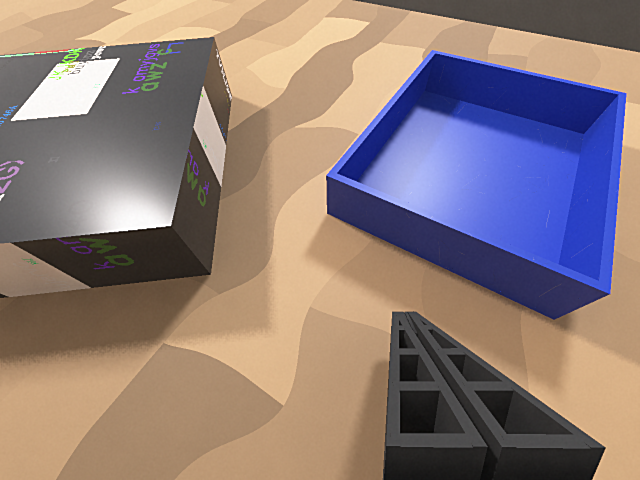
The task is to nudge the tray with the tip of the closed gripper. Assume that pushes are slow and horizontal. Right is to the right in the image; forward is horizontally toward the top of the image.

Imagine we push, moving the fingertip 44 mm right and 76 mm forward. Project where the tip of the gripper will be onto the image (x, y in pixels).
(458, 189)

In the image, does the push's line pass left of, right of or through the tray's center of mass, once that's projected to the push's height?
Through it

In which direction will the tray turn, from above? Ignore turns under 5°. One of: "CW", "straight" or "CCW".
straight

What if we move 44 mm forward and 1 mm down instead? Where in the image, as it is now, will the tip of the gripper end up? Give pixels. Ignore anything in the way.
(389, 238)

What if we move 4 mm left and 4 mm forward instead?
(393, 312)
